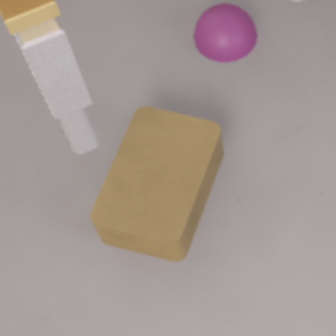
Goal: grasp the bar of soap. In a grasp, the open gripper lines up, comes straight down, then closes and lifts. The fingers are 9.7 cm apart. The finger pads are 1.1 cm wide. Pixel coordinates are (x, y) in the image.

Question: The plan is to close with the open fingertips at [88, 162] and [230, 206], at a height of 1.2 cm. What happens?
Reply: It's held firmly, and lifts cleanly.
